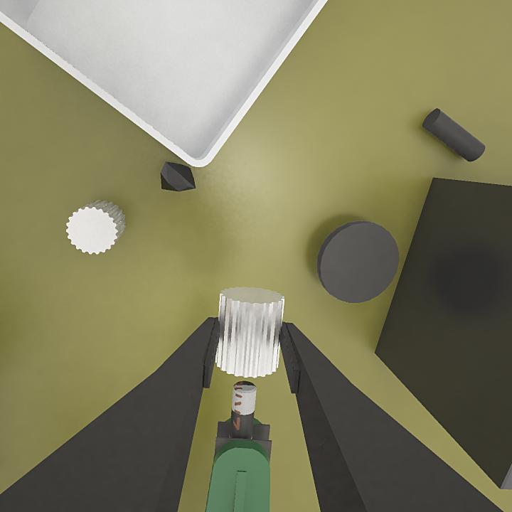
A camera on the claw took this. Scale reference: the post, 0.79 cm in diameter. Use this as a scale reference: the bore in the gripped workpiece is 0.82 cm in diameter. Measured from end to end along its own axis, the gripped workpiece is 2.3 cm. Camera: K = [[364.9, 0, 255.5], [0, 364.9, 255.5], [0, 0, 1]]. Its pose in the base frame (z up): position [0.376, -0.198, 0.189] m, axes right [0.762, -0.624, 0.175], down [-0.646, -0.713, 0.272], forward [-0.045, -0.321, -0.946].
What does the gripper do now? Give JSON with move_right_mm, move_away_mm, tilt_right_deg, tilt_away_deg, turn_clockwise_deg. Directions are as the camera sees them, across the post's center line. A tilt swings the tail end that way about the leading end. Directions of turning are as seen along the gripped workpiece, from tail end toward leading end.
{"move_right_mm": 0.1, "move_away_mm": 0.0, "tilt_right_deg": 0, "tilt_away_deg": 0, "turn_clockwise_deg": 0}

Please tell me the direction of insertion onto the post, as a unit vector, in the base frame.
[-0.71, -0.69, 0.12]

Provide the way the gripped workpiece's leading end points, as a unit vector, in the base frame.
[-0.71, -0.70, 0.11]

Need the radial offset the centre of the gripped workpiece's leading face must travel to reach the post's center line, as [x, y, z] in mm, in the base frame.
[0.1, -0.1, 0.0]

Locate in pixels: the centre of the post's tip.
[245, 385]

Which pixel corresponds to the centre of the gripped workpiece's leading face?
[246, 362]

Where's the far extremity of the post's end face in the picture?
[245, 380]

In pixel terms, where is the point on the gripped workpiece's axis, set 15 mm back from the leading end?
[250, 319]

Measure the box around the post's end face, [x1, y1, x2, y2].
[235, 380, 254, 390]

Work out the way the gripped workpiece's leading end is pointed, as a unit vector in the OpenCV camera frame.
[-0.08, 0.99, 0.15]

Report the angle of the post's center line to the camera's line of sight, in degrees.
62°

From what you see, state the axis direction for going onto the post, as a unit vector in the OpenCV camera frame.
[-0.09, 0.99, 0.14]

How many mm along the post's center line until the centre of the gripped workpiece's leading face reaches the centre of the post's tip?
8.2 mm

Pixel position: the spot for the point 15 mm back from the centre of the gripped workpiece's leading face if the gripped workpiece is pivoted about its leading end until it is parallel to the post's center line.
[250, 319]

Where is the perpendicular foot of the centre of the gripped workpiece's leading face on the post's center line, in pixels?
[247, 362]

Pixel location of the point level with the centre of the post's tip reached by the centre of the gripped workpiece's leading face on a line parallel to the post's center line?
[244, 385]

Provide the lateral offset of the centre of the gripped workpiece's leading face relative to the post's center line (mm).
0.1 mm
